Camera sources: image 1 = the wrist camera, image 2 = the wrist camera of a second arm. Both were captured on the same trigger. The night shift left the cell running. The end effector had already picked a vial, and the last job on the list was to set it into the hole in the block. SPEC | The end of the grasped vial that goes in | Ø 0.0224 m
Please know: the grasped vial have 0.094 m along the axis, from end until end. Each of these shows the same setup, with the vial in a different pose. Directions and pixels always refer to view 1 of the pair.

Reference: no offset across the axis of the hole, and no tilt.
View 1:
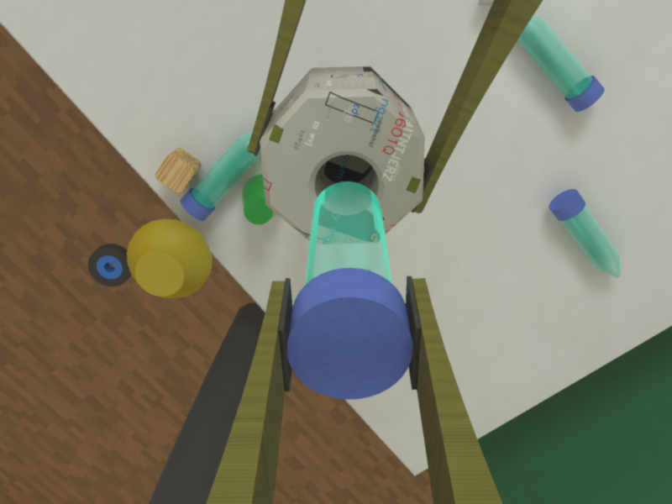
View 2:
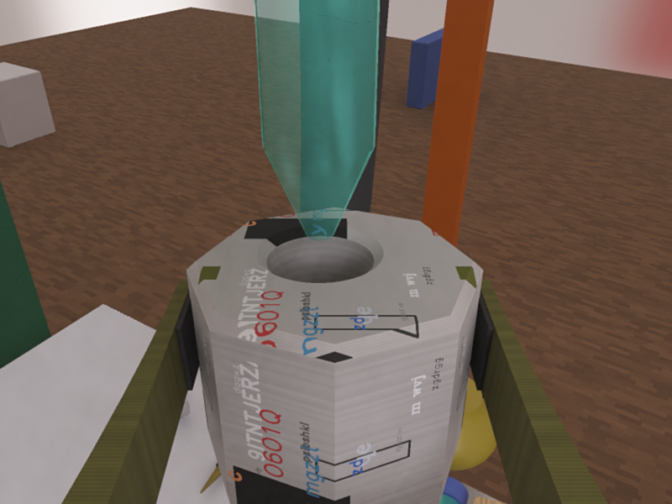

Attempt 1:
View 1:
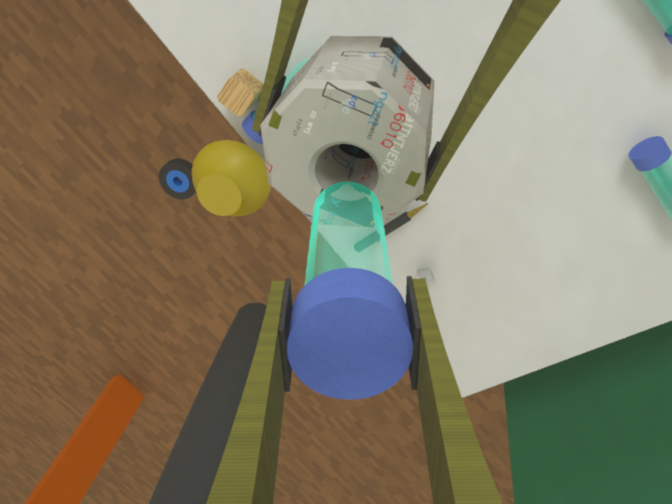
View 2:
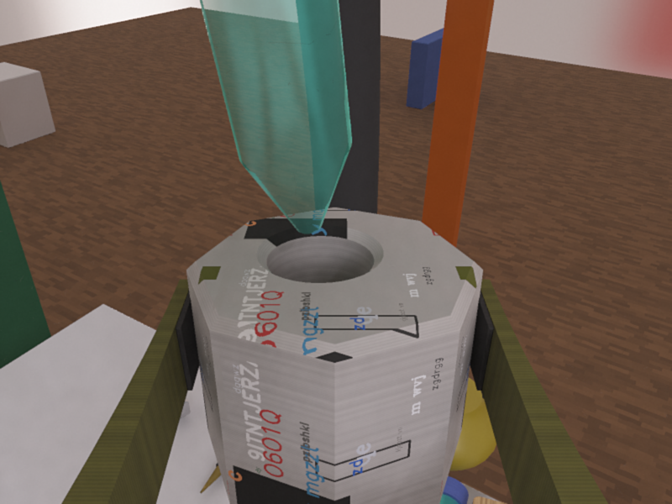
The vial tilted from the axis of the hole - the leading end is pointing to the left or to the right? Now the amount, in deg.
left, 7.0 degrees
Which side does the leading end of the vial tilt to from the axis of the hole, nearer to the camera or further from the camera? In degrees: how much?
further, 13.6 degrees
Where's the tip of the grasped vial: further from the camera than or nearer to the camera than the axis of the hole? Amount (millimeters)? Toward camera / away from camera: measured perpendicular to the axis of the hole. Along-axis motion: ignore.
further, 3 mm

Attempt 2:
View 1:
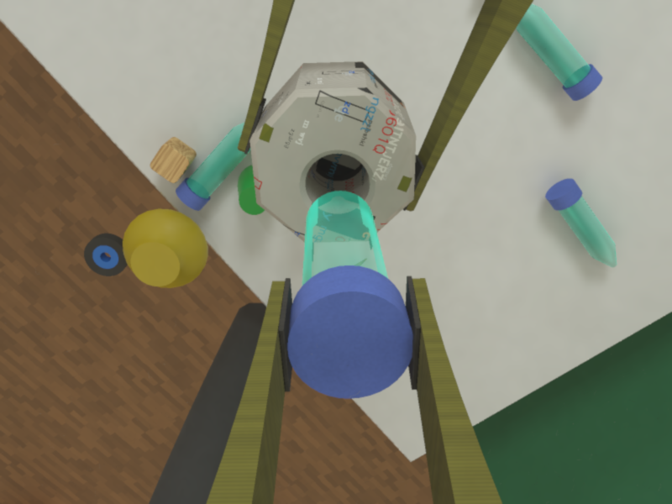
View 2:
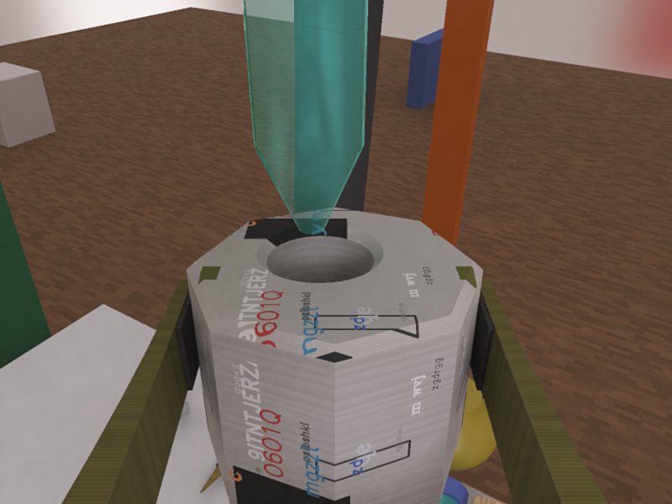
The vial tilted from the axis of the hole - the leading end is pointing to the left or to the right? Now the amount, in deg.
left, 1.9 degrees
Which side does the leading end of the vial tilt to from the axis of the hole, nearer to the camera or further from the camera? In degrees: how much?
further, 5.0 degrees
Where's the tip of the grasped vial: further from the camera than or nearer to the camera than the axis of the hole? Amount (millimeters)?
further, 5 mm
